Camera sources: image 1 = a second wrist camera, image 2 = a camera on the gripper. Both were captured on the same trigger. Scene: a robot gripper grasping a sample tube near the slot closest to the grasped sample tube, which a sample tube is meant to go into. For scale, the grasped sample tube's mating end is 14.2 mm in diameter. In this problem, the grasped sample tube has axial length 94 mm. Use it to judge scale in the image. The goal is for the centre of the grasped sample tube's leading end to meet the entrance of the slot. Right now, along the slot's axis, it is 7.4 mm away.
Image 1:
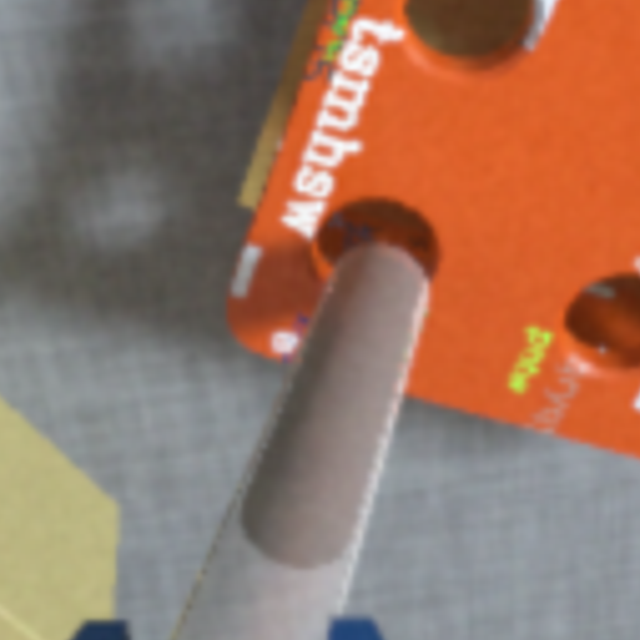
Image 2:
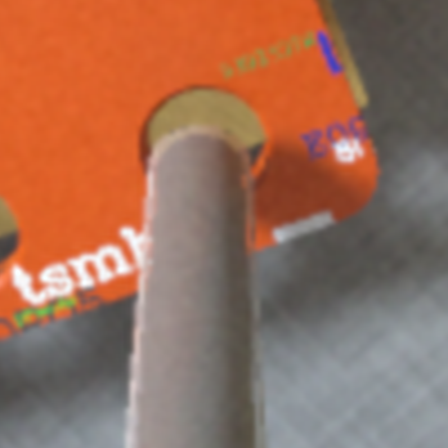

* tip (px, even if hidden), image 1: (380, 285)
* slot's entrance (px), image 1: (372, 254)
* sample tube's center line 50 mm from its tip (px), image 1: (300, 510)
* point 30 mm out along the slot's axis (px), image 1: (371, 384)
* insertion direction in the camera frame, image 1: [0.00, -0.44, 0.90]
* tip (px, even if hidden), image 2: (200, 163)
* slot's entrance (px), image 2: (206, 149)
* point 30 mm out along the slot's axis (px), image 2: (195, 247)
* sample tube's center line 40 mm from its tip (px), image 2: (197, 376)
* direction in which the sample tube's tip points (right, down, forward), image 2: [-0.03, -0.47, 0.88]
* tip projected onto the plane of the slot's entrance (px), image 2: (203, 142)
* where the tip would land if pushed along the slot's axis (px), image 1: (380, 256)
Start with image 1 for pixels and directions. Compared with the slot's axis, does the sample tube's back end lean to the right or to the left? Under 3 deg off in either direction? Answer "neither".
left
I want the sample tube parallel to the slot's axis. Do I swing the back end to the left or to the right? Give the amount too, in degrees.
right, 10 deg
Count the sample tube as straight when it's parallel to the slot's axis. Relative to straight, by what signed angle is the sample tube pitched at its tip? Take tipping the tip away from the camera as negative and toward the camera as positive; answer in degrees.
-6°
